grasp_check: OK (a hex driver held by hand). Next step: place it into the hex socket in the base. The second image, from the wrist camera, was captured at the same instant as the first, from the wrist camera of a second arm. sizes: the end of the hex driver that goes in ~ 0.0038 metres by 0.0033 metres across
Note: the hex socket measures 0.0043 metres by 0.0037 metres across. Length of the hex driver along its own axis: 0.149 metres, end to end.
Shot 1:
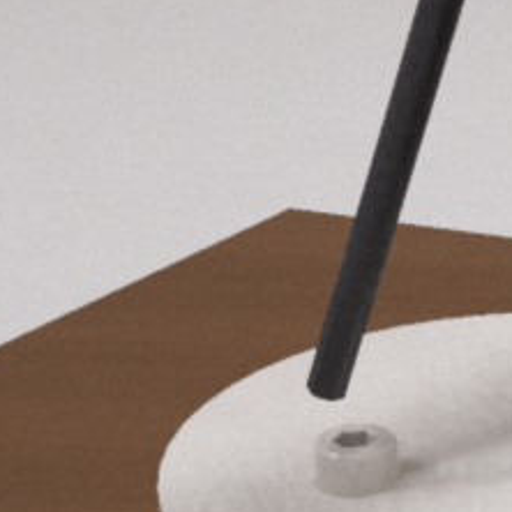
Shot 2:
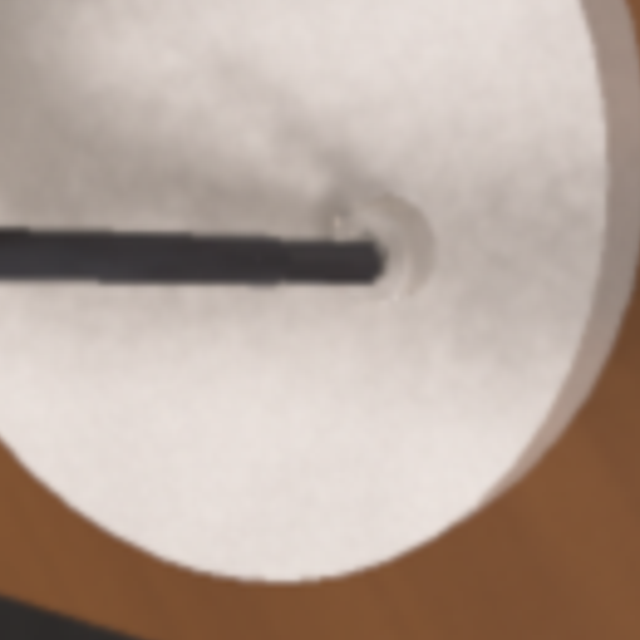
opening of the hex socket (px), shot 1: [354, 438]
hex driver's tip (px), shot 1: [324, 394]
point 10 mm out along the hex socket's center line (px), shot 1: [348, 342]
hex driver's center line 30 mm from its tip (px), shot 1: [415, 89]
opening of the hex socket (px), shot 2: [365, 257]
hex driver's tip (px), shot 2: [368, 263]
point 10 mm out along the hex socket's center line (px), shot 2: [299, 284]
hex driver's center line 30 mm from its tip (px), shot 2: [61, 256]
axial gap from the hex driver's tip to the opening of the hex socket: 6.3 mm
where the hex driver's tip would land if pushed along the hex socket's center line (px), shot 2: [408, 246]
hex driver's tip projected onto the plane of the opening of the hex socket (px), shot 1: [329, 455]
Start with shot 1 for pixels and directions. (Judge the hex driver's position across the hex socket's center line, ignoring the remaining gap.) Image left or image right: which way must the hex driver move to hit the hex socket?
Image right
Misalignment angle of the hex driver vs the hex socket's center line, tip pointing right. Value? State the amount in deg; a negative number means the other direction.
-19
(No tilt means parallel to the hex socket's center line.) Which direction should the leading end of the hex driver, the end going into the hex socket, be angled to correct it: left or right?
right
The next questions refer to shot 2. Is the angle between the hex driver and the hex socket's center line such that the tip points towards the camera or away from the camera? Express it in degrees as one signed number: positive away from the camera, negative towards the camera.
-9
